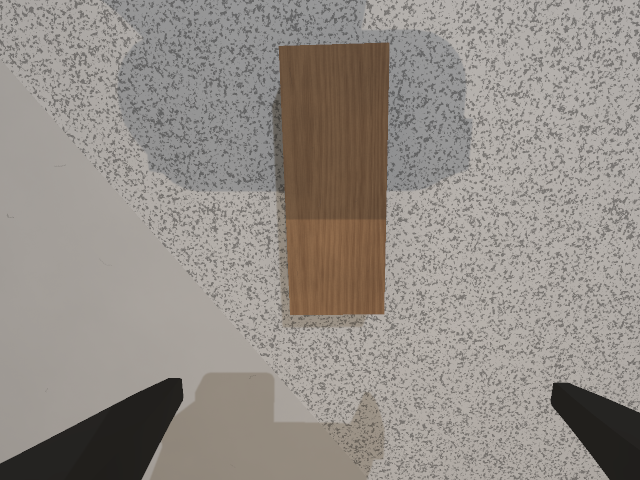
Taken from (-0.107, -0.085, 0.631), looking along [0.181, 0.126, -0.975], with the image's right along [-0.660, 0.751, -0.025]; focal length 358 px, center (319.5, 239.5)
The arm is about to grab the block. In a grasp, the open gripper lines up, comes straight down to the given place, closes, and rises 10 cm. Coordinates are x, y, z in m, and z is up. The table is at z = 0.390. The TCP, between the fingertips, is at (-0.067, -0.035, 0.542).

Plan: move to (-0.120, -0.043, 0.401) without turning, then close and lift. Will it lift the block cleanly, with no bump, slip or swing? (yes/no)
no

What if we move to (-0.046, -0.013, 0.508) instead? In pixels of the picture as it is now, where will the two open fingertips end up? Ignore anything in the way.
(231, 401) and (495, 405)

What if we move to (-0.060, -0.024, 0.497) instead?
(239, 347) and (491, 349)

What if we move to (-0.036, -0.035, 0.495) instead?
(184, 367) and (428, 370)

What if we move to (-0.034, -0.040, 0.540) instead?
(108, 444) and (450, 450)
